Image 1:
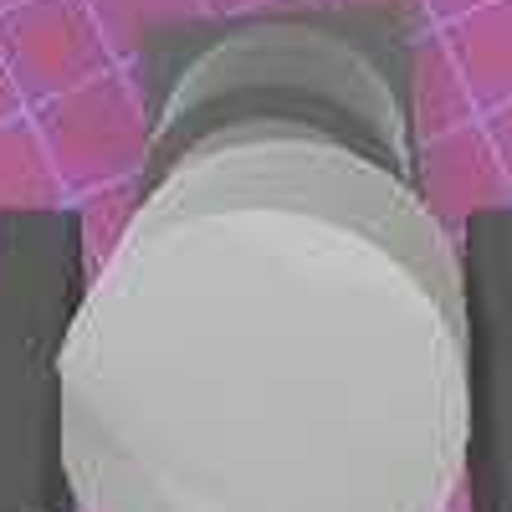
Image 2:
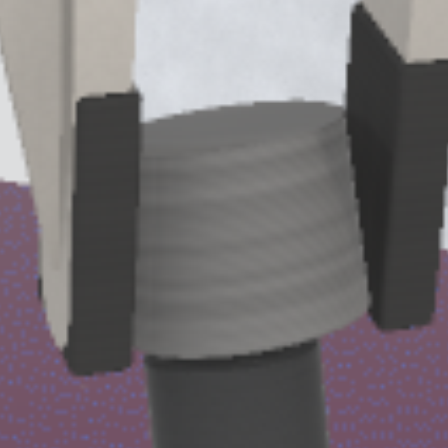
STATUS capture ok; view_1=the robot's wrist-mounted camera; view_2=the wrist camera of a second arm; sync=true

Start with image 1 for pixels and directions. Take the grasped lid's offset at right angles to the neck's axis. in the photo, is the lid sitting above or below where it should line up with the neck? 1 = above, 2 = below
2

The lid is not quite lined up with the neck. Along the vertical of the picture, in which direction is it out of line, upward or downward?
Downward

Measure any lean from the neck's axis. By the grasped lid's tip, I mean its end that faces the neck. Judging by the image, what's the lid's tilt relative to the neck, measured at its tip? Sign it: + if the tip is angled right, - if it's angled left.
2.9°

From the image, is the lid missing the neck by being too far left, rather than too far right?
No

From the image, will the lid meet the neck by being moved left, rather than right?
Yes

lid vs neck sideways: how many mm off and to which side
1.6 mm, right
